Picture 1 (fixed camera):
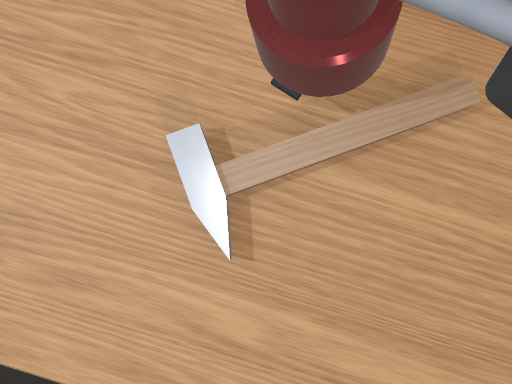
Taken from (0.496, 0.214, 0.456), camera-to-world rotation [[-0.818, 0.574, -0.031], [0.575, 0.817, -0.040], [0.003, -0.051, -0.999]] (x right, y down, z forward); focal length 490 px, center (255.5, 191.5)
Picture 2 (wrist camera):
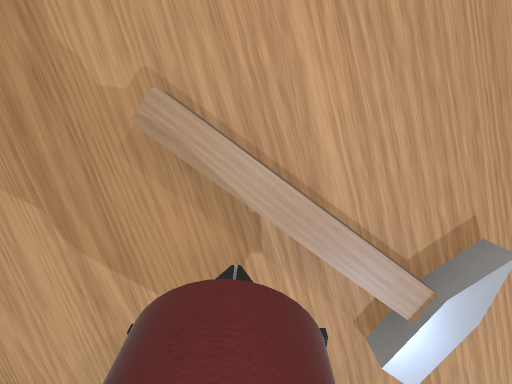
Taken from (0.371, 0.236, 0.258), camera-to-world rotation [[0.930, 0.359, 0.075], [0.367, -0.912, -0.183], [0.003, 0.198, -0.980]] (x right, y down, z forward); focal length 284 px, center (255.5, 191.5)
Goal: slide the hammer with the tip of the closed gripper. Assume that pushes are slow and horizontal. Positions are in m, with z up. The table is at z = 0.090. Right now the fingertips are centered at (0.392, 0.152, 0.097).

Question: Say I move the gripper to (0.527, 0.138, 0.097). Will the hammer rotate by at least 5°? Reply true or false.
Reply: true
